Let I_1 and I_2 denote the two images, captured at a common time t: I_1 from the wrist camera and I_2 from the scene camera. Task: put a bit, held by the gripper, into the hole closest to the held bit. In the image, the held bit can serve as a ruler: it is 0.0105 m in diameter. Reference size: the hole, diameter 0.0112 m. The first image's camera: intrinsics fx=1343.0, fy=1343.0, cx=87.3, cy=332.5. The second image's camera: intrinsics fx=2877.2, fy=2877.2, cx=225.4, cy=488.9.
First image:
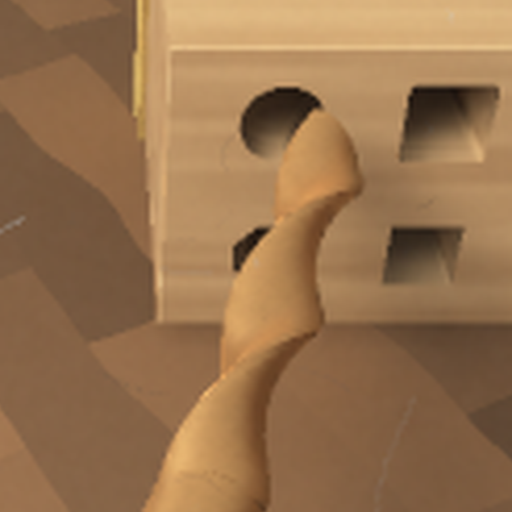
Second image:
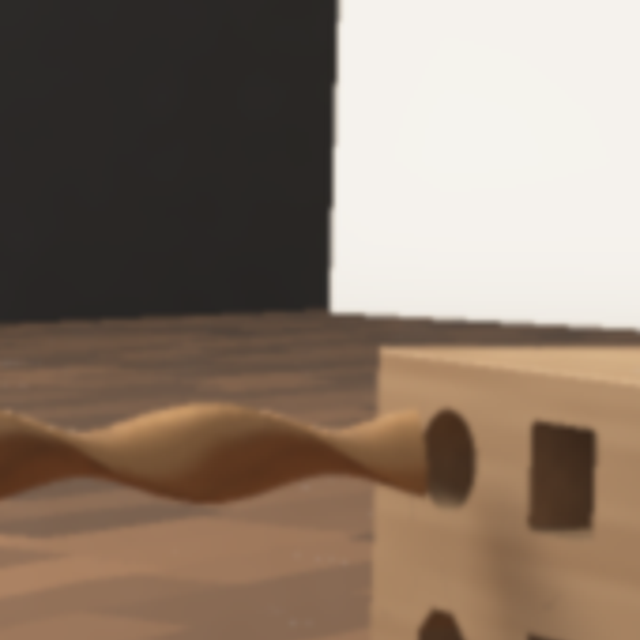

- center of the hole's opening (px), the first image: (283,124)
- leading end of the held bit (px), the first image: (333,144)
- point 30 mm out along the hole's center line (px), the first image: (312,266)
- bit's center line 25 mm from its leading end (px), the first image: (292,262)
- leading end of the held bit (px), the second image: (419,452)
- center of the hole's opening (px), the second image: (447,460)
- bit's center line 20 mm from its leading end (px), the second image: (231,454)
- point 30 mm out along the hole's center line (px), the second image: (200,466)
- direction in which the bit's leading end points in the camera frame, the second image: [0.99, -0.01, 0.17]
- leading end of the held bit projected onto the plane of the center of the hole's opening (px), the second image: (475,451)
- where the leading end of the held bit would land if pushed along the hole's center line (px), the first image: (325,114)

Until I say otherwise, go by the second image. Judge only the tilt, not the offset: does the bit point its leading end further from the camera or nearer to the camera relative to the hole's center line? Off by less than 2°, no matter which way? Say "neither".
nearer

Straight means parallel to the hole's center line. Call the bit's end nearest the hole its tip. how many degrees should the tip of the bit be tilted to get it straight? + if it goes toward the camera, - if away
-18°

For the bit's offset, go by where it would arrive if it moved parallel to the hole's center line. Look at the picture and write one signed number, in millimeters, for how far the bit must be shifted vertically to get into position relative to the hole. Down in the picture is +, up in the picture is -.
+0.9 mm

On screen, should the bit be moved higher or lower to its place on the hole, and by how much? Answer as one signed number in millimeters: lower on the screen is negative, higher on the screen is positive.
-0.9 mm

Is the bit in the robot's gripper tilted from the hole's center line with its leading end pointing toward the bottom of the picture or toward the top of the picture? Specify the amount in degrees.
1° down

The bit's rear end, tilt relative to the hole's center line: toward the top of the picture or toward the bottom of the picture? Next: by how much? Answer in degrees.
1° up

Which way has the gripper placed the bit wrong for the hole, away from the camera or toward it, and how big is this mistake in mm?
Toward the camera, 5.5 mm.
